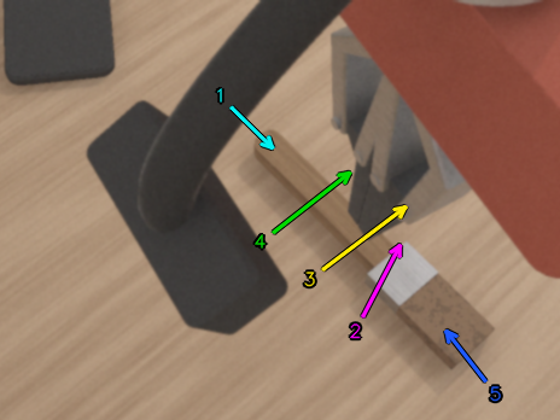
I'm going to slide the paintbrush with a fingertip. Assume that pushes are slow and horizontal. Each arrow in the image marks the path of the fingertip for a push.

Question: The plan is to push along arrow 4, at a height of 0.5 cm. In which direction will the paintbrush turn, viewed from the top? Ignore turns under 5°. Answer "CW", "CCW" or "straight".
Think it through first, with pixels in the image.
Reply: The push goes from (273, 232) to (349, 173).
In the image, it goes mostly right.
The center of mass is at (375, 252).
The push's line passes above the center of mass.
Pushing right, above the center of mass, turns it clockwise.
Answer: CW
